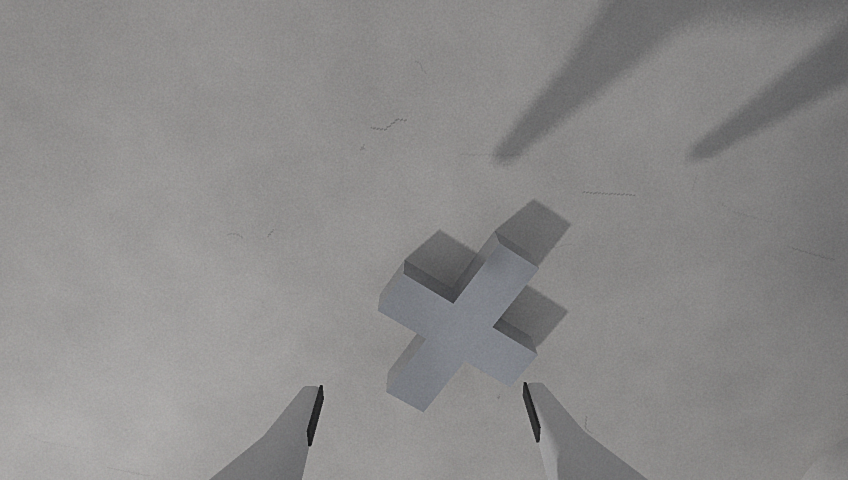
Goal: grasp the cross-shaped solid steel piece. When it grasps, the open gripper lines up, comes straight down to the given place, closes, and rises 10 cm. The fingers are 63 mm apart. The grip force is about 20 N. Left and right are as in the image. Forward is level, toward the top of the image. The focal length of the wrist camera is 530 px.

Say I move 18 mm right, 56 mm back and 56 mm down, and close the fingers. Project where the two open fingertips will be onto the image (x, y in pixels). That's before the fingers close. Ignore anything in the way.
(393, 420) and (532, 418)

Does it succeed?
No

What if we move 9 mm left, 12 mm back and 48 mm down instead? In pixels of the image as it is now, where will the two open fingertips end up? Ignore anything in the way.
(322, 344) and (476, 342)

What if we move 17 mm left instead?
(269, 392) and (468, 389)

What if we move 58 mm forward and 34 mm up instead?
(279, 263) and (569, 259)

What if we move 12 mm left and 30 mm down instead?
(303, 342) and (474, 340)
